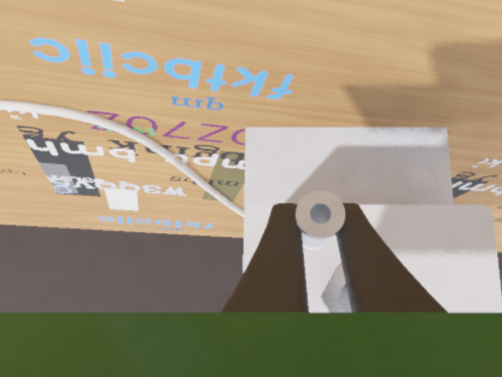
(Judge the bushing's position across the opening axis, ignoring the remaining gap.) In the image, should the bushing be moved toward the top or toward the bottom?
Bottom
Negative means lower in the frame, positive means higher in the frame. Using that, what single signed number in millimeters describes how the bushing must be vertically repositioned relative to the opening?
-12.7 mm
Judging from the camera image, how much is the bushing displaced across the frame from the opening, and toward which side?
13.3 mm toward the left
